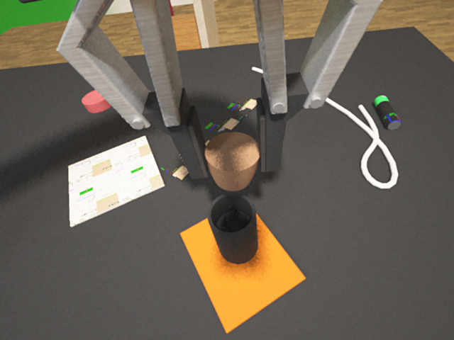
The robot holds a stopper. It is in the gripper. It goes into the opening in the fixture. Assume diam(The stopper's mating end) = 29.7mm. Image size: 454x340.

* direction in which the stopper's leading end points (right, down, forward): [0.04, 0.65, 0.76]
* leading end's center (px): [232, 175]
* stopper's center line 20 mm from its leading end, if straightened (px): [229, 154]
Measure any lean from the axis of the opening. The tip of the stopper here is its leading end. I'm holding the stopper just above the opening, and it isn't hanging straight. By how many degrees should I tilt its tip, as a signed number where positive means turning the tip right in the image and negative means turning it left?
5°
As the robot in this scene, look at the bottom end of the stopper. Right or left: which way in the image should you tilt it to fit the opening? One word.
right
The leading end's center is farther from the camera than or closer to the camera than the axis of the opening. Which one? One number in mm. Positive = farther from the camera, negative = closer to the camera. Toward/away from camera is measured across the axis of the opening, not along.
8.6
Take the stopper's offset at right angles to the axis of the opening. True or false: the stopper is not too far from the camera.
False
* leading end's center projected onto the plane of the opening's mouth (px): [237, 201]
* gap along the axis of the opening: 31.0 mm
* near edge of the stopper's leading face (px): [236, 190]
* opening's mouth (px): [231, 213]
